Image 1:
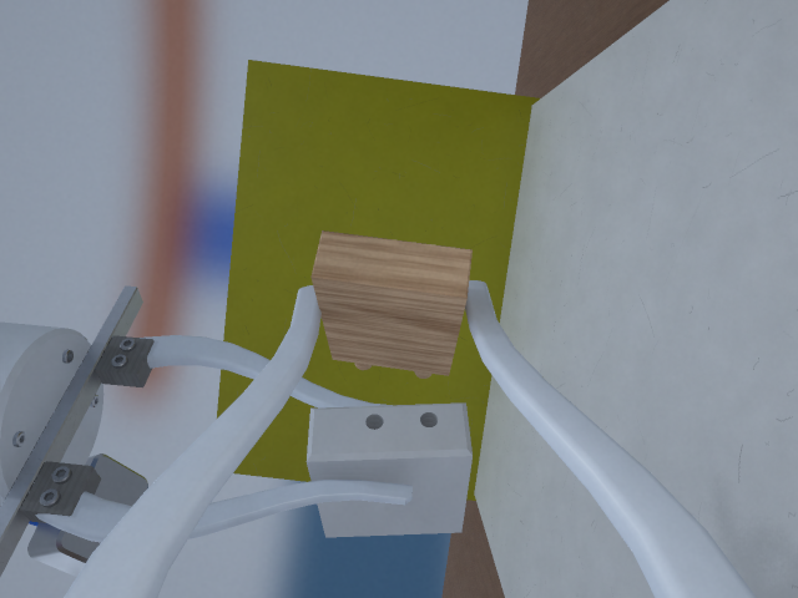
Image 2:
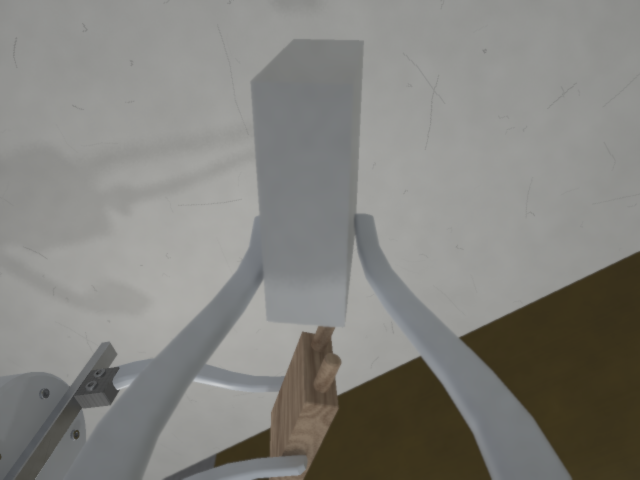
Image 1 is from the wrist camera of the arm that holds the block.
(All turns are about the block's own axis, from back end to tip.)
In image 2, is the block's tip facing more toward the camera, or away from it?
Toward
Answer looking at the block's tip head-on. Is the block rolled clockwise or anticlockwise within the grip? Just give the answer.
Anticlockwise
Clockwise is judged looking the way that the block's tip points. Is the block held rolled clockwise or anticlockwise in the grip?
Clockwise
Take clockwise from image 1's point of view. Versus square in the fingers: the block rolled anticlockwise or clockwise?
Clockwise
